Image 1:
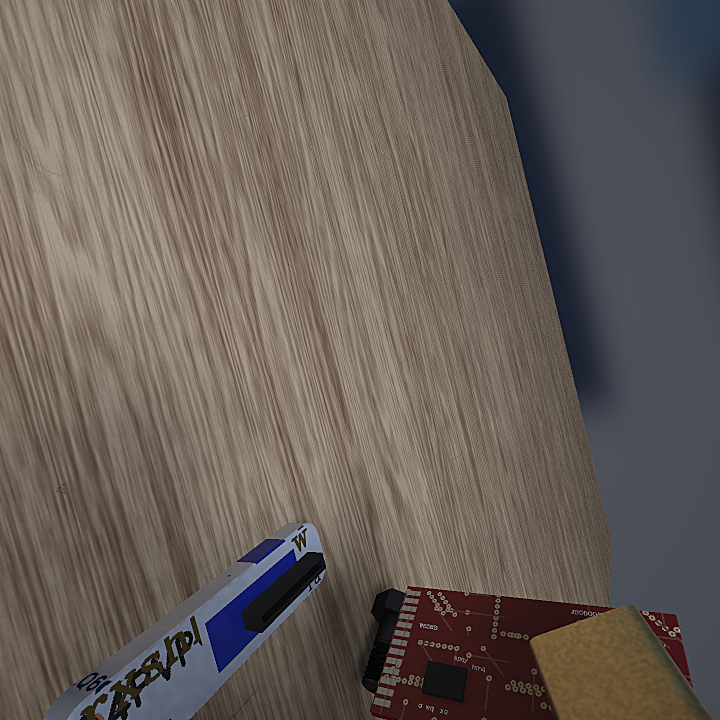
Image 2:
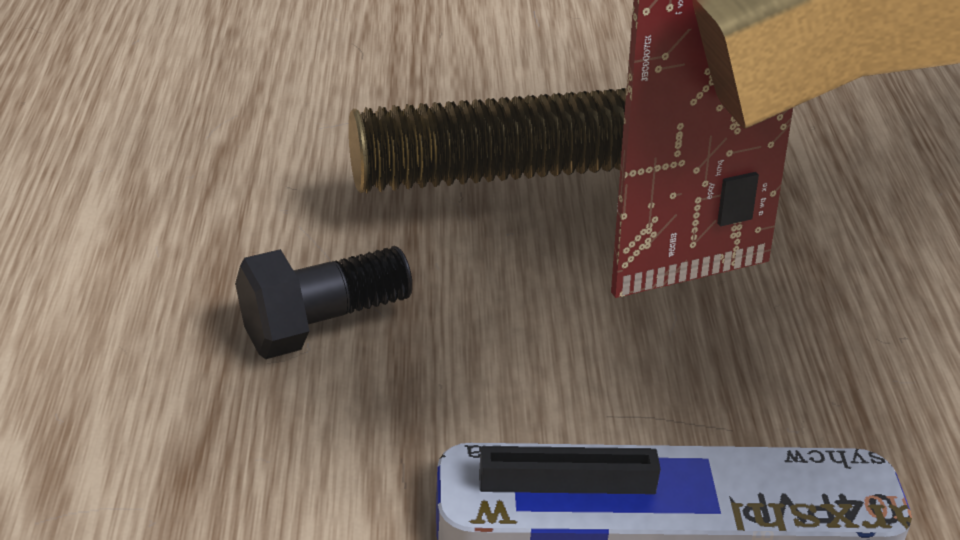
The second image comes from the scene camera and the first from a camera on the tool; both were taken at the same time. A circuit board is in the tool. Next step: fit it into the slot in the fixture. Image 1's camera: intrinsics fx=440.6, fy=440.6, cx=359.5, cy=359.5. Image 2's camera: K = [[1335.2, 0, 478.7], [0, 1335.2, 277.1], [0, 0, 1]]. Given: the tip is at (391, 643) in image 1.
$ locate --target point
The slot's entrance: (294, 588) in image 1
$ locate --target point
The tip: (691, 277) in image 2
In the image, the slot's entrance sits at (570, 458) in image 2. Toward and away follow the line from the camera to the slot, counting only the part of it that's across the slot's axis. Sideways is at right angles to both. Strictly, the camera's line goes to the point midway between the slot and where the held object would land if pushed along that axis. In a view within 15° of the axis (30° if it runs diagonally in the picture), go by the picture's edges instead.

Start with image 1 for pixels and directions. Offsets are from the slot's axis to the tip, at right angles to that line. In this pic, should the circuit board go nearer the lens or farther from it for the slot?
Farther

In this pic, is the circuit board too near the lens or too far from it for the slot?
Too near

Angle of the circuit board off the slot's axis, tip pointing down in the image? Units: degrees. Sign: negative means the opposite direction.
-1

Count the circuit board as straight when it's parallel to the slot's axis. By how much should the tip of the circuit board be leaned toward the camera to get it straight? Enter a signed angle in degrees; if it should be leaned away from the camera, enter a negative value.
-4°

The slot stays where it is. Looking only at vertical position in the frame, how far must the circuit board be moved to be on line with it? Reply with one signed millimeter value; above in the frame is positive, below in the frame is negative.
+9.4 mm

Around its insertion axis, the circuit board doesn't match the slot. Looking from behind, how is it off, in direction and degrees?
Counter-clockwise by 20°

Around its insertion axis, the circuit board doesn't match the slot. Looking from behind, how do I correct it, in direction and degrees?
Clockwise by 20°
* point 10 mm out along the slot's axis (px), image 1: (320, 591)
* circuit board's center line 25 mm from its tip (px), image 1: (506, 664)
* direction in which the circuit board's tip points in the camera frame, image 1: [-0.87, 0.15, 0.48]
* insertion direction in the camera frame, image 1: [-0.83, 0.19, 0.52]
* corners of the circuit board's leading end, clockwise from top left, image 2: (610, 293), (763, 257), (769, 262), (615, 299)
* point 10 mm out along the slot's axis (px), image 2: (576, 417)
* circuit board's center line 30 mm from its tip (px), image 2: (711, 109)
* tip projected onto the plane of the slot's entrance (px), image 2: (656, 459)
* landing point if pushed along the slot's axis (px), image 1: (259, 622)

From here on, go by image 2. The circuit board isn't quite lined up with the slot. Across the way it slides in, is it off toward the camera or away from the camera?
away

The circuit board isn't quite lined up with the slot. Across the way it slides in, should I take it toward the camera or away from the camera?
toward
